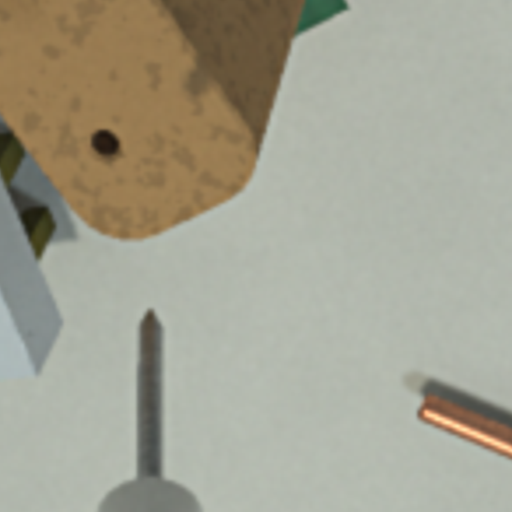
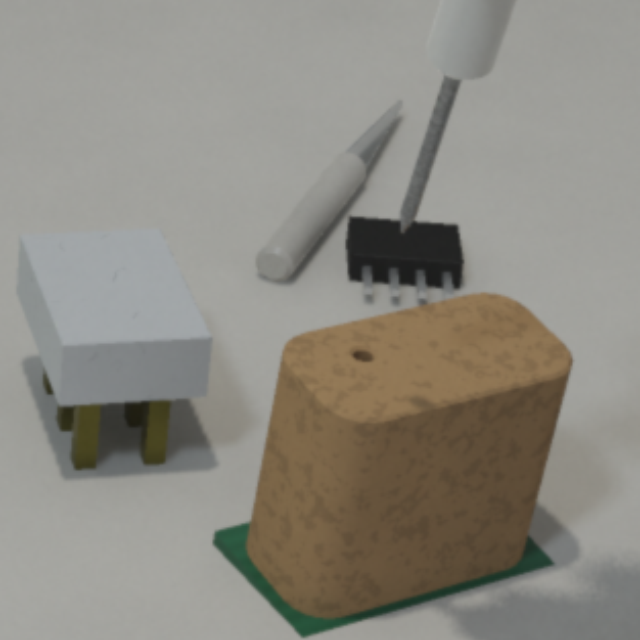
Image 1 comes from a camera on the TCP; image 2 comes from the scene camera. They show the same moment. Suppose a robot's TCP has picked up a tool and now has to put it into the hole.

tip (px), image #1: [150, 309]
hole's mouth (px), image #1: [103, 145]
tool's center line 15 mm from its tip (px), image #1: [150, 395]
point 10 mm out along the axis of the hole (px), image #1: [84, 195]
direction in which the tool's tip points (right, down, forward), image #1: [-0.01, -0.67, 0.74]
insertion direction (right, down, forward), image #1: [0.19, -0.70, 0.68]
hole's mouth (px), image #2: [363, 353]
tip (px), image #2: [402, 232]
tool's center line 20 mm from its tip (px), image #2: [435, 132]
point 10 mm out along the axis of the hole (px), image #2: [374, 300]
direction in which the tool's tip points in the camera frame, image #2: [-0.17, 0.68, 0.71]
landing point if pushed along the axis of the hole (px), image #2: [367, 397]
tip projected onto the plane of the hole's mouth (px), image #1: [203, 148]
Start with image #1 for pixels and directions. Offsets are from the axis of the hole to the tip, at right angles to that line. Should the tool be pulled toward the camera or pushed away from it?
pushed
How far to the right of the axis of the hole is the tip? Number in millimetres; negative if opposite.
10.4
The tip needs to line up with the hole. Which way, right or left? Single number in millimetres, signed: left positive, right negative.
10.4
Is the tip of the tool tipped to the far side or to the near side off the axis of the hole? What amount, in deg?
6.9° to the far side
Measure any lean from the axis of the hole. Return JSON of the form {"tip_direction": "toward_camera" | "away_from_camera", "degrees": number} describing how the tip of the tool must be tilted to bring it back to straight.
{"tip_direction": "toward_camera", "degrees": 6.9}
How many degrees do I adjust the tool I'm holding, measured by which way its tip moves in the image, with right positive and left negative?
9.5°
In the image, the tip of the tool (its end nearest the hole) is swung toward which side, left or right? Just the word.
left
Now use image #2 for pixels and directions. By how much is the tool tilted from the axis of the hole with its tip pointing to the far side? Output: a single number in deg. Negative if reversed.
10.8
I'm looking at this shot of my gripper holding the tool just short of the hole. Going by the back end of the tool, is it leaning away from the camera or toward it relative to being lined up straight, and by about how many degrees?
Toward the camera, 10.8°
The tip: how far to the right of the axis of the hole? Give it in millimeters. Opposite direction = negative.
1.9
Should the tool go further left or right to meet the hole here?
left
